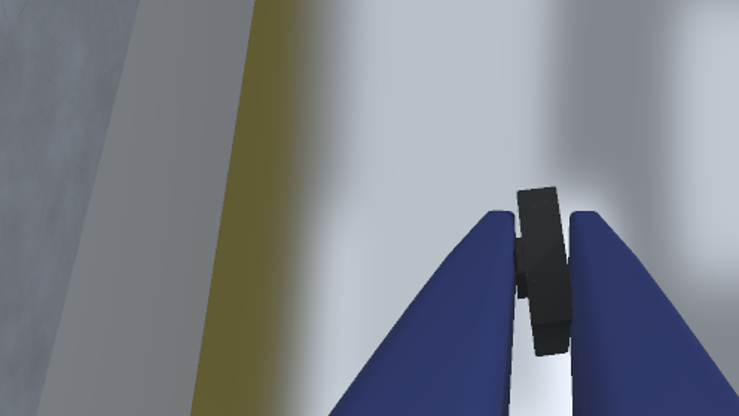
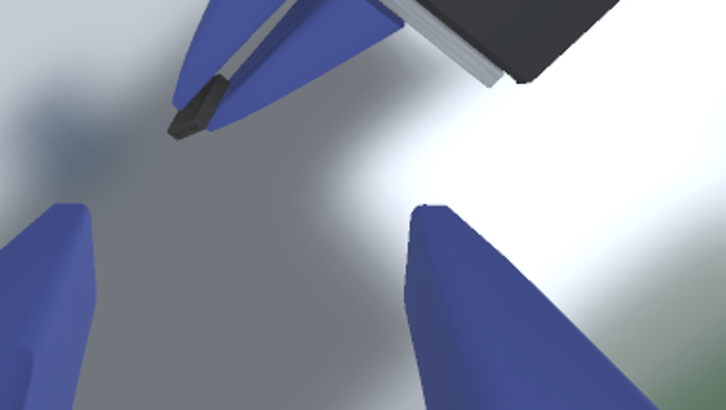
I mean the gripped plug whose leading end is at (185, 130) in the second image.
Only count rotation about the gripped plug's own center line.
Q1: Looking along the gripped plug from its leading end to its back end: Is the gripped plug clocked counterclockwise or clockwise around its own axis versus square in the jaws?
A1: clockwise
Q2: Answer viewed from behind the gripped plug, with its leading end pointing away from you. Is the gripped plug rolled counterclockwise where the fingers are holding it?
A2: yes
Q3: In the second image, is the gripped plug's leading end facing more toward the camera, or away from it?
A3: toward
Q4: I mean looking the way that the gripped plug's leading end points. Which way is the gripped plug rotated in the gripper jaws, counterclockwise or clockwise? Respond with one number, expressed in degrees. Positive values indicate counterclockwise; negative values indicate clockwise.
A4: +7
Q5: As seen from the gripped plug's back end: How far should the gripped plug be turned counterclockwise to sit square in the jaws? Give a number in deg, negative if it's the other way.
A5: -7
